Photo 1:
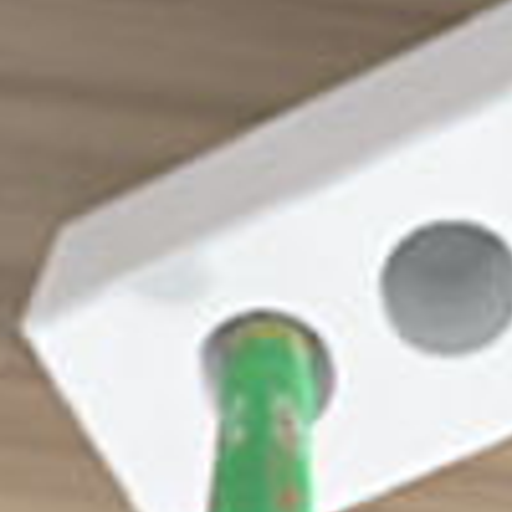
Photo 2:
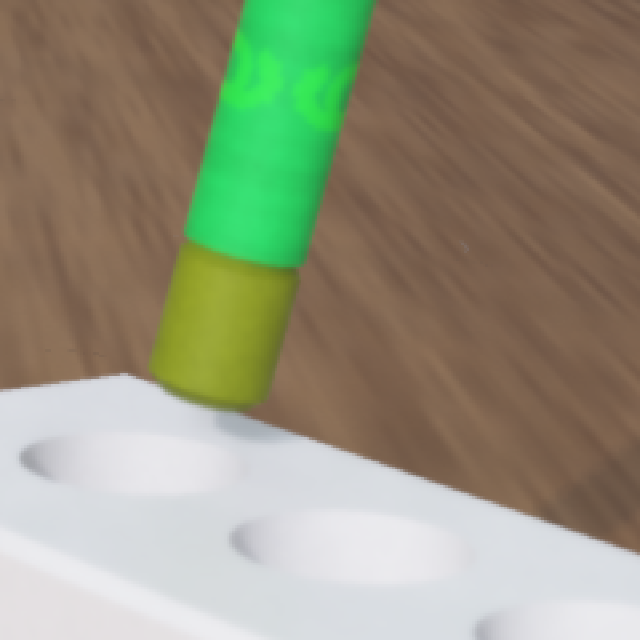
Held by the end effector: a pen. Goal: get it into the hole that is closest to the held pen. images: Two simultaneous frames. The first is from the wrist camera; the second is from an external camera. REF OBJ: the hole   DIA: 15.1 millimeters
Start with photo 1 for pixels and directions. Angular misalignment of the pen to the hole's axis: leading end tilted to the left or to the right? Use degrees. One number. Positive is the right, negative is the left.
-1
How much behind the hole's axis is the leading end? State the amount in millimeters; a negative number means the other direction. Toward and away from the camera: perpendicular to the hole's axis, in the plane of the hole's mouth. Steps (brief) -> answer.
Photo 1: leading end at [266, 356], hole at [265, 376]
Photo 2: leading end at [204, 396], hole at [134, 462]
Let g be the gap along the axis, d the offset away from photo 1's camera, and s the offset to the right in photo 1
s ≈ -0.1 mm
In photo 1 it looks -2.0 mm out along the axis: 0.41 g + 0.91 d = -2.0
In photo 2 it looks 4.6 mm out along the axis: 0.96 g - 0.03 d - 0.26 s = 4.6
Solving: g = 4.6 mm, d = -4.3 mm
Answer: -4.3
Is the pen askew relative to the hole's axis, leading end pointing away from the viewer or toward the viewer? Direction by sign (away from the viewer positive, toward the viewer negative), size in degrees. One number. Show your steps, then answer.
Leading end at [266, 356]
30 mm back along its center line: [262, 437]
If it were straight, that would be at [249, 497]
The difference has a component of 58.5 px toward the viewer
At about 10.56 px/mm, that's 58.5 / 10.56 = 5.5 mm
Its tail end leans asin(5.5 / 30) = 11° that way, so its leading end points away from the viewer
Answer: 11
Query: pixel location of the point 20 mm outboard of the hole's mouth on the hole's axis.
[254, 464]
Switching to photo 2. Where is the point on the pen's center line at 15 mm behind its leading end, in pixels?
[263, 177]
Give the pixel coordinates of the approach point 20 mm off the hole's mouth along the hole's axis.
[155, 161]
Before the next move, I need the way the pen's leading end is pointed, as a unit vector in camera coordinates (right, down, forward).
[-0.26, 0.96, 0.12]
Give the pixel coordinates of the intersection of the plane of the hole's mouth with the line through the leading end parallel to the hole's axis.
[199, 464]
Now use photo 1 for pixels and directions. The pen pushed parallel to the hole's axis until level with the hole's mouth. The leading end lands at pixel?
[268, 337]
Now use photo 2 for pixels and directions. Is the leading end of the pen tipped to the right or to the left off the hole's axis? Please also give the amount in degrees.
11° left
